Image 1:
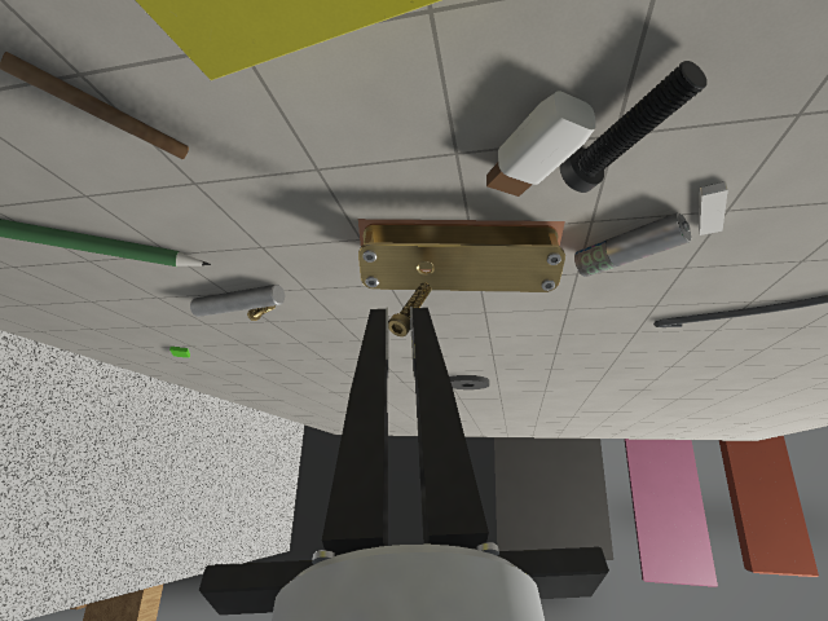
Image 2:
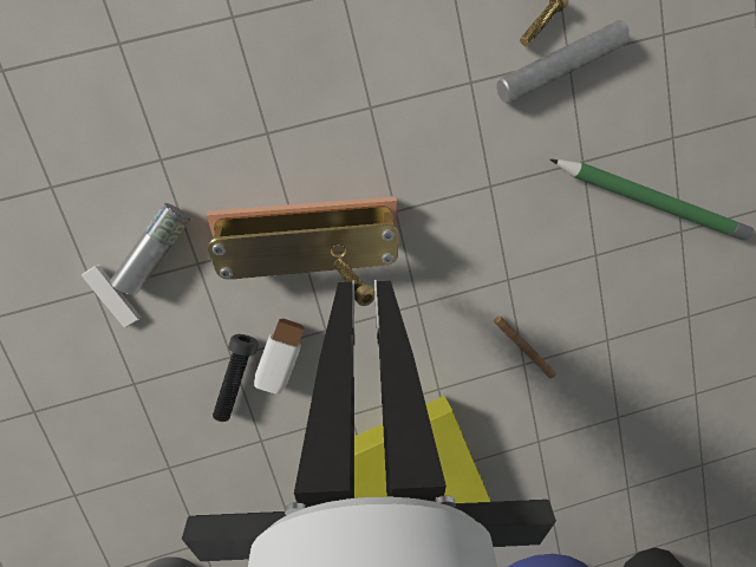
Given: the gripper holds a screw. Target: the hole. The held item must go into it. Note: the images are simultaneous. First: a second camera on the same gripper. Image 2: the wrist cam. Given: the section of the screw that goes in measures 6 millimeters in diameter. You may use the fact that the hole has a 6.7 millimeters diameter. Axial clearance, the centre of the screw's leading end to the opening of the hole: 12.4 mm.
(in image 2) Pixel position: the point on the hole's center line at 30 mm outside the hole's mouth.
[342, 289]
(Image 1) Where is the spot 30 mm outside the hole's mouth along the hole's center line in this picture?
[423, 310]
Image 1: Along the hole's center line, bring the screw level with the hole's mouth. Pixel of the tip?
[426, 271]
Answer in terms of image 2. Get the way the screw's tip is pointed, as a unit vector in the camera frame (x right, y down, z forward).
[-0.48, -0.56, 0.67]
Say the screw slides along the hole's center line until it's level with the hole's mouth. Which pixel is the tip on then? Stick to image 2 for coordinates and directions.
[337, 248]
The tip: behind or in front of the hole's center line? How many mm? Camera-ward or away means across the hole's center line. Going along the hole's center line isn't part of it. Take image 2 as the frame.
1.8 mm in front
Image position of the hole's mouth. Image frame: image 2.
[338, 251]
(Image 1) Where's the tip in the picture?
[425, 287]
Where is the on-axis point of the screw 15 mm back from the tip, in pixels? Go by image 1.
[411, 307]
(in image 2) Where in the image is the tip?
[339, 263]
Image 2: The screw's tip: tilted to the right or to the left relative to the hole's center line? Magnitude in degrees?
21° left
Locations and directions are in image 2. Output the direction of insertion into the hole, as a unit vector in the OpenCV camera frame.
[-0.13, -0.64, 0.76]
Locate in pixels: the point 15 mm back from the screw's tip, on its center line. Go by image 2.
[353, 280]
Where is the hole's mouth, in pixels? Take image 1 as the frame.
[425, 268]
